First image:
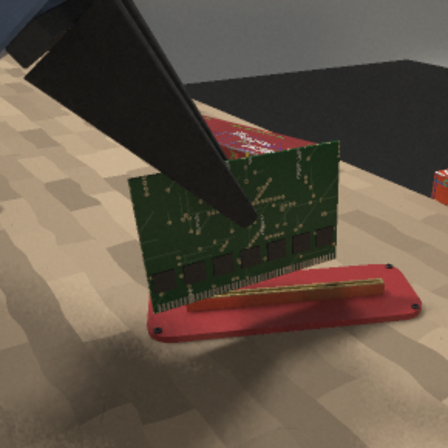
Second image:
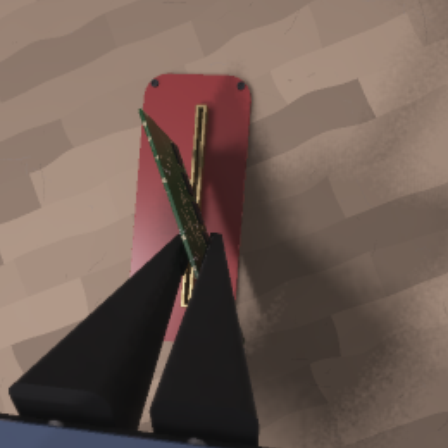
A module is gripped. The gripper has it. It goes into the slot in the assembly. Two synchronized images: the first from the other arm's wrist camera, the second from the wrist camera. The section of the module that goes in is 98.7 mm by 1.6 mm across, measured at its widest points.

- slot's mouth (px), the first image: (287, 288)
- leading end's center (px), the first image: (252, 283)
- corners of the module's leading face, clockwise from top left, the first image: (158, 311), (330, 259), (331, 260), (160, 313)
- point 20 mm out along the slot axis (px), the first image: (286, 252)
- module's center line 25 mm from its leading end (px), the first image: (249, 234)
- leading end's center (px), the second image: (209, 243)
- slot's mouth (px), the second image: (193, 205)
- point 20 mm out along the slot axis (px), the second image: (185, 200)
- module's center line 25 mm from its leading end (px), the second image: (200, 241)
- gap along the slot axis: 11 mm
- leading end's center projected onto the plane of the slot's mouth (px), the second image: (213, 244)
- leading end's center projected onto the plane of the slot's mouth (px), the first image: (253, 302)

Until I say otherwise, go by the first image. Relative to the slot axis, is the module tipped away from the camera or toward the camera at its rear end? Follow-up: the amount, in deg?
0°

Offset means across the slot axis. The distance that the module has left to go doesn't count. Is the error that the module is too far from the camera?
No

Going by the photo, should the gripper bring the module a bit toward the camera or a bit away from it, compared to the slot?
A bit away from the camera, 14 mm.

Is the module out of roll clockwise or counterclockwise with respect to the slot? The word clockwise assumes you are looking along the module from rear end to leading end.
counterclockwise

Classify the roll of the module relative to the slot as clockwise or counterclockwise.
counterclockwise

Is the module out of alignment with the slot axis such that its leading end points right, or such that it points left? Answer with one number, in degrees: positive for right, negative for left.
0

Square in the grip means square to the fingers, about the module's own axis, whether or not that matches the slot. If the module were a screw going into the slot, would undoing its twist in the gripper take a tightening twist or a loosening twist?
It would take a tightening twist of 24 degrees.

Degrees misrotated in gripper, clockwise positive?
-24°

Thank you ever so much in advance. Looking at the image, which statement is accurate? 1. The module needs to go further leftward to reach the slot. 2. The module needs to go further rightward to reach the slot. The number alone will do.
2

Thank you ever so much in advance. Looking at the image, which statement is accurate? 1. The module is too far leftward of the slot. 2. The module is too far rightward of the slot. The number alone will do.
1

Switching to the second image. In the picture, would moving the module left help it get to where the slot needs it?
Yes

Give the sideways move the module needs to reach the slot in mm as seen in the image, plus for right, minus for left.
-10 mm

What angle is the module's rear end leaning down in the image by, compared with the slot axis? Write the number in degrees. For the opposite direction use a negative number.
0

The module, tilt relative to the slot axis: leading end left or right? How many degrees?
0°
